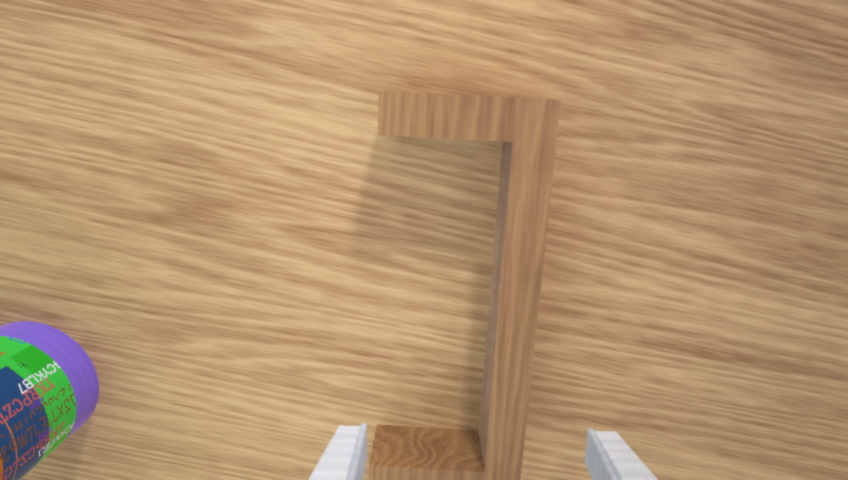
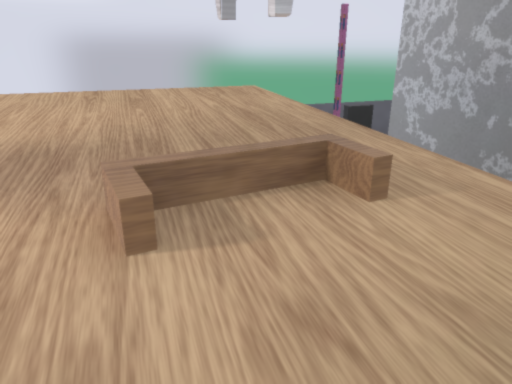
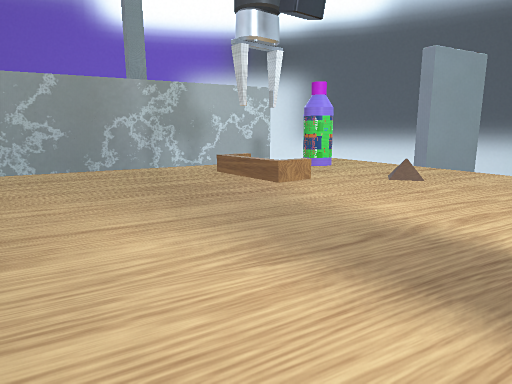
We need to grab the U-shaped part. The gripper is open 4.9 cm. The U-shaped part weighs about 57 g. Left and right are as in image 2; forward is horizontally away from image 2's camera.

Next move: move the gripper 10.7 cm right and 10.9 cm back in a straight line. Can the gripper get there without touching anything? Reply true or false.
false
